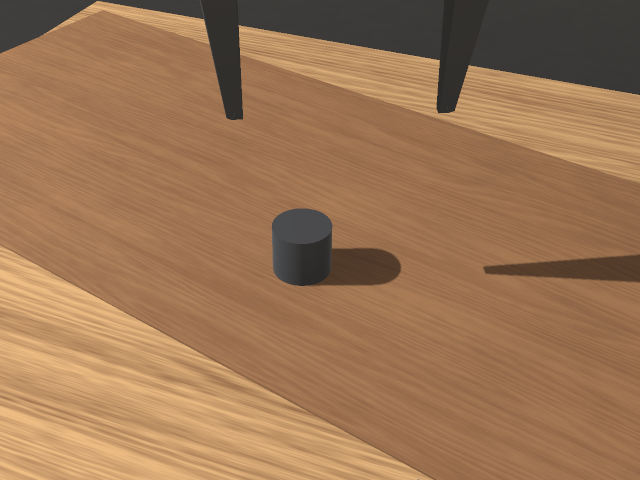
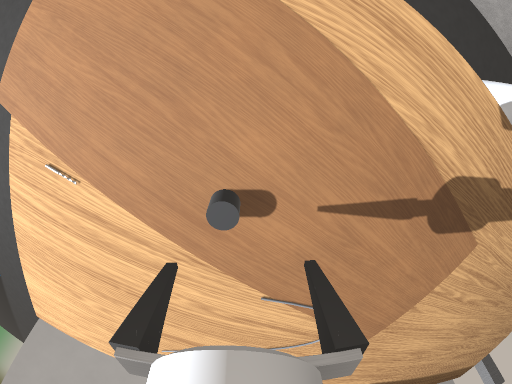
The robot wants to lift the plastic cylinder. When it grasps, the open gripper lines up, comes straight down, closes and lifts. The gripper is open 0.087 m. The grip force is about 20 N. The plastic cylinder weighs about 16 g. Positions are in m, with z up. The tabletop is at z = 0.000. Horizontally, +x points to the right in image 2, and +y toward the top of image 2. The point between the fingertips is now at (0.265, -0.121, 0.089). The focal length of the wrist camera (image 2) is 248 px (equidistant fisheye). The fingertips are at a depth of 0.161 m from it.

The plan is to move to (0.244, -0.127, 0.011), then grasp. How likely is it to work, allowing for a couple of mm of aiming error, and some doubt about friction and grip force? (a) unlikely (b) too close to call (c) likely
b

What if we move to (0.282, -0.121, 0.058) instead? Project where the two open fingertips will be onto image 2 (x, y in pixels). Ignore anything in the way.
(208, 240) and (319, 236)

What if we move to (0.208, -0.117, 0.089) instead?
(106, 255) and (219, 260)
